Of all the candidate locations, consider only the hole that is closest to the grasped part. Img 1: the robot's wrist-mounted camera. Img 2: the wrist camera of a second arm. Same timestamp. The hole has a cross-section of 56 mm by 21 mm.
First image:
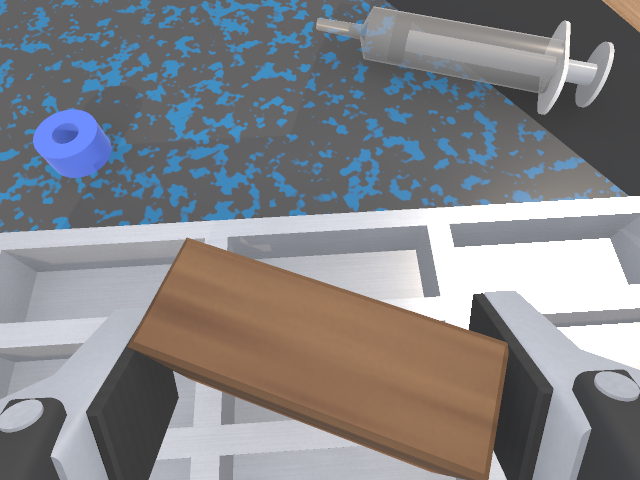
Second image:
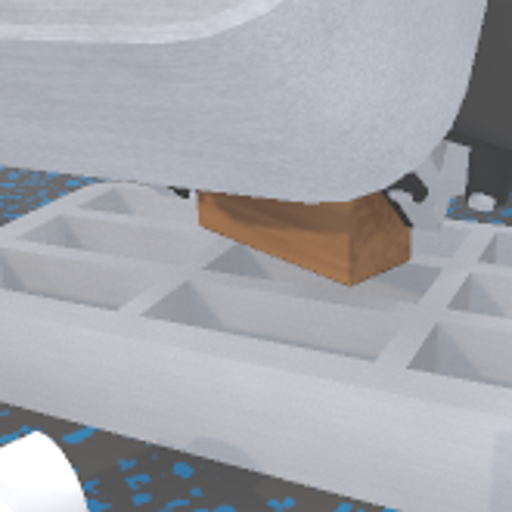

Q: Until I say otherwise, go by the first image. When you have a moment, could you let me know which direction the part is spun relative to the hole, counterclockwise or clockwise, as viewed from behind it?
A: Clockwise
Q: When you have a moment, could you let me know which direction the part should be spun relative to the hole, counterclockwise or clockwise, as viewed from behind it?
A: Counterclockwise
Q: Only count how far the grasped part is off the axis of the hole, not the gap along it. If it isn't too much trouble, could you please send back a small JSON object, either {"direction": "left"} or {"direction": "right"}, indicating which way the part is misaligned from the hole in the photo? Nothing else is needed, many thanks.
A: {"direction": "left"}
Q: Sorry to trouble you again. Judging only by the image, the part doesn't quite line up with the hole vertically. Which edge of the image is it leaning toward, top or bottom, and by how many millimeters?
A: Bottom, 3.1 mm
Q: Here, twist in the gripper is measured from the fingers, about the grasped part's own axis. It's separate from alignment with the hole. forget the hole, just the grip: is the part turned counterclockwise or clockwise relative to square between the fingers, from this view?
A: clockwise
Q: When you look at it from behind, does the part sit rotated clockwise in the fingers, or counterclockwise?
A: clockwise
